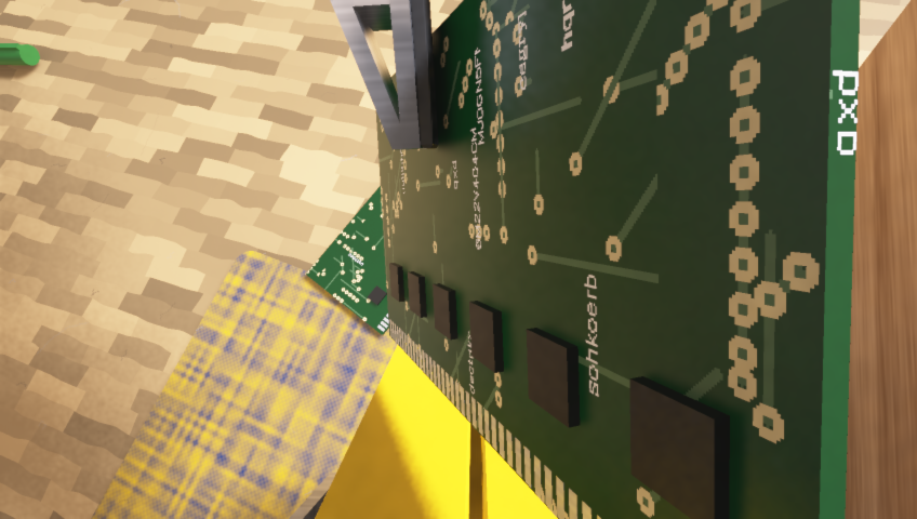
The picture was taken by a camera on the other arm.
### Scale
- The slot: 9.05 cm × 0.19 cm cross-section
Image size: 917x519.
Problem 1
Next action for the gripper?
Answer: Tilt the gripped PCB's rear end 3 degrees right, pivoting on its leading end. Twist it 21 degrees clockwise, as seen from its rear end. Move the gripped PCB 1 mm right and 15 mm to the far side. Then guide it straight in.
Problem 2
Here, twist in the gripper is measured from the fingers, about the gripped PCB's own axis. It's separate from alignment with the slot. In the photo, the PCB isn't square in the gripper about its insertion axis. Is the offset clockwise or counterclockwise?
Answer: Counterclockwise
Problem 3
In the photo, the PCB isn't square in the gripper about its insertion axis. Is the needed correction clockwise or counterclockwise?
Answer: Clockwise
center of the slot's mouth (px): [476, 436]
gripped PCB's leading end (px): [471, 419]
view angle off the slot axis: 63 degrees
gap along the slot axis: 10 mm
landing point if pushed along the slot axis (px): [471, 493]
